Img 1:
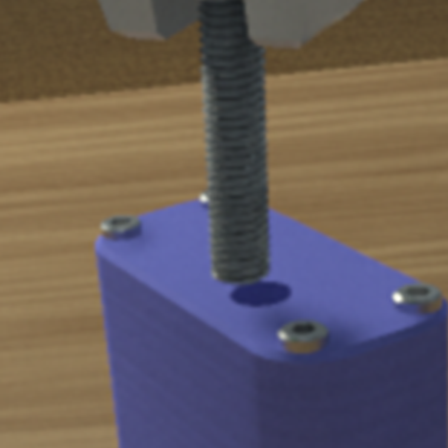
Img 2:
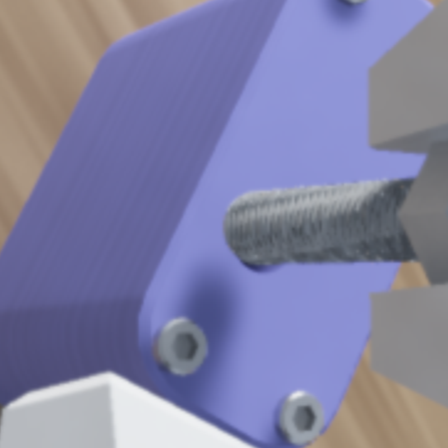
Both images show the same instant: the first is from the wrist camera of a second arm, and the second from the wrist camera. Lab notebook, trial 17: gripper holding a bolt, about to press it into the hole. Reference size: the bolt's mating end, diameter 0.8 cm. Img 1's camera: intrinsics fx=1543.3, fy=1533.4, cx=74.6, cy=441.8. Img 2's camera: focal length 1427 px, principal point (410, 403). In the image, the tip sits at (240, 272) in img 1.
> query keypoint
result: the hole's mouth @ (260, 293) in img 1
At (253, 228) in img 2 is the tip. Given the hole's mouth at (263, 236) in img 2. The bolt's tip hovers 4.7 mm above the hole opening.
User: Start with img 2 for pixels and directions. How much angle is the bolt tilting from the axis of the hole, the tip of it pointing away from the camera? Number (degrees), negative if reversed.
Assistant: 3

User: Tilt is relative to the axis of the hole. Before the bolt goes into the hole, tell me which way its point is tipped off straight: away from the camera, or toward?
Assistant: Away

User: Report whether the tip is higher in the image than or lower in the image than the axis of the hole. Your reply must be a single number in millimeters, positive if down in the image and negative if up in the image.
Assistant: -1

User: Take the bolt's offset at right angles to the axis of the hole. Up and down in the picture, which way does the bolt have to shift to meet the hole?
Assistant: Down

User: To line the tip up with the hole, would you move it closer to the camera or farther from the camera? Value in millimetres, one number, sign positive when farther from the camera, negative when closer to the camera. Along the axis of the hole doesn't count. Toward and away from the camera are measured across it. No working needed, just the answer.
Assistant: 4

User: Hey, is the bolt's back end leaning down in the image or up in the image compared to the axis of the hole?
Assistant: down

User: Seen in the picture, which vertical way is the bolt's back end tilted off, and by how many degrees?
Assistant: Down, 3°
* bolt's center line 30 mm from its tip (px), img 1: (232, 50)
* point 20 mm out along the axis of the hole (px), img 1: (251, 151)
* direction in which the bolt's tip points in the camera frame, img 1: [0.09, 0.83, 0.54]
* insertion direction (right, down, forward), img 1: [0.12, 0.87, 0.48]
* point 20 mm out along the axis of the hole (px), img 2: (365, 220)
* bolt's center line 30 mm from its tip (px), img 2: (410, 220)
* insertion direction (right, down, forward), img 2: [-0.61, -0.01, 0.79]
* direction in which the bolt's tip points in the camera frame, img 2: [-0.57, -0.07, 0.82]
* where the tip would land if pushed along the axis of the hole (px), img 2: (231, 231)
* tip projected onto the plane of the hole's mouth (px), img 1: (243, 305)
